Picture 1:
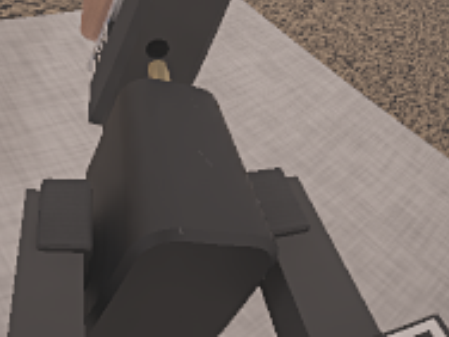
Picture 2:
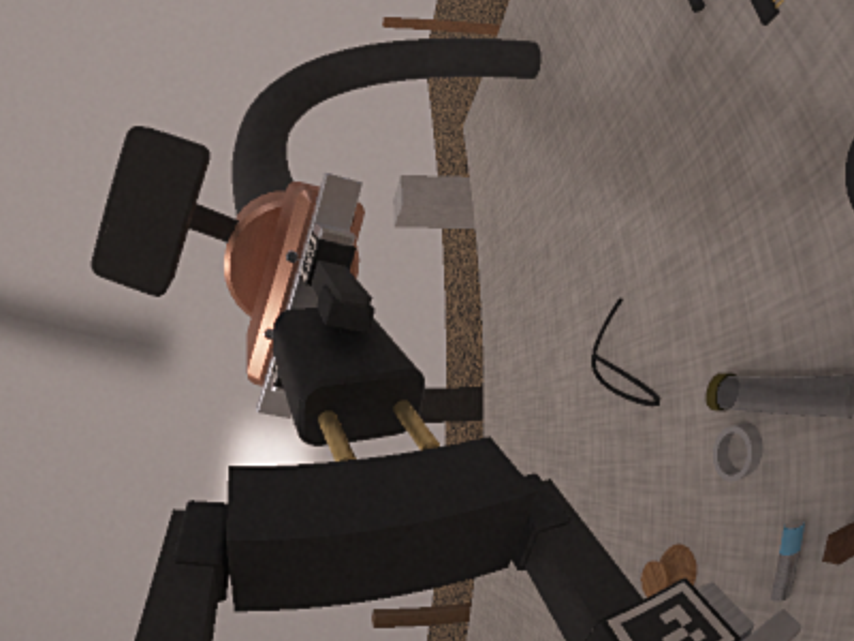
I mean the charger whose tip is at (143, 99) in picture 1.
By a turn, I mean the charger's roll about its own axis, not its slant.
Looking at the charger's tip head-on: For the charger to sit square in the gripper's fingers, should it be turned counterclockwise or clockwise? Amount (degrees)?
15 deg clockwise
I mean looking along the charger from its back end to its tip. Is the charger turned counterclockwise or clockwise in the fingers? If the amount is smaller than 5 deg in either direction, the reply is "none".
Clockwise
